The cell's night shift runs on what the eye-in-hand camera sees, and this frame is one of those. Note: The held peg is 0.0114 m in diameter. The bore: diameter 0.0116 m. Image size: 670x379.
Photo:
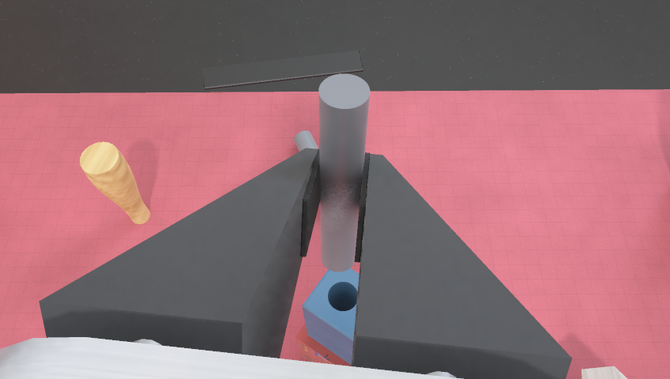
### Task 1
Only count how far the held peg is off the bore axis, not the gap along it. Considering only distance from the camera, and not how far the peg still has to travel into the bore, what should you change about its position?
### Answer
Move it closer to the camera
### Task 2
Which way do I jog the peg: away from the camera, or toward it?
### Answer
toward
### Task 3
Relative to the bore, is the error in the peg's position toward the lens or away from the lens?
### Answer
Away from the lens
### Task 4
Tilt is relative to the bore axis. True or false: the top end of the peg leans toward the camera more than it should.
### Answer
False
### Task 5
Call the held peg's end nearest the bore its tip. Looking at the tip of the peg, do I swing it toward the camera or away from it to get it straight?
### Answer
Away
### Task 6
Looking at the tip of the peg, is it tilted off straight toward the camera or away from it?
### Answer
Toward
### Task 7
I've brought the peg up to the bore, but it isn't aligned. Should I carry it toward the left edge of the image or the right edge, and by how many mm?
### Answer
The right edge, 1.9 mm
